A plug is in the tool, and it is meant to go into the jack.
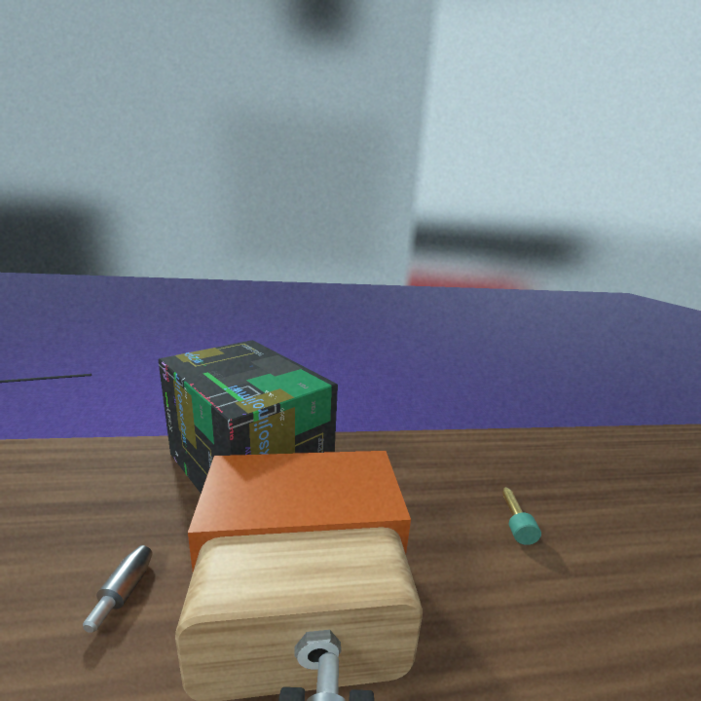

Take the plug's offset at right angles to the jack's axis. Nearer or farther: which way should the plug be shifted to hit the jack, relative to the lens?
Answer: Farther

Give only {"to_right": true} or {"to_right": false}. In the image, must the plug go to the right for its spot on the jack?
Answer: {"to_right": false}

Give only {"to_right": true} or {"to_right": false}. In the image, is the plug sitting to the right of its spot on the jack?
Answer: {"to_right": true}

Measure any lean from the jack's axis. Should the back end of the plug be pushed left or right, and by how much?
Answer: Right, 8°

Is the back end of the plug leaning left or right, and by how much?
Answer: Left, 8°
